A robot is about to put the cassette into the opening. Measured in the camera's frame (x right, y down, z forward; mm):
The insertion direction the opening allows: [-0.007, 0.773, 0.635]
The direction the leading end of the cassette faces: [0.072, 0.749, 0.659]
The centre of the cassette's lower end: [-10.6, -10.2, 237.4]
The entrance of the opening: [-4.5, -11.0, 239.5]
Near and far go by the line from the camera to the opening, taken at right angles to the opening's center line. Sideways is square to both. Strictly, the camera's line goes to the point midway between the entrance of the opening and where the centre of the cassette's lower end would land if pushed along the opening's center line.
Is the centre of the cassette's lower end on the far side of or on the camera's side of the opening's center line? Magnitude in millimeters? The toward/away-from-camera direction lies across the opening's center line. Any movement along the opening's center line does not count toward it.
2 mm to the camera's side
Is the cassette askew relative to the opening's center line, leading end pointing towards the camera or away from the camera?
Away
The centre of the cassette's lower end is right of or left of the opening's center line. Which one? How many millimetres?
6 mm left
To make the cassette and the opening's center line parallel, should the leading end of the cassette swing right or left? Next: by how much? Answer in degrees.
4.6° left
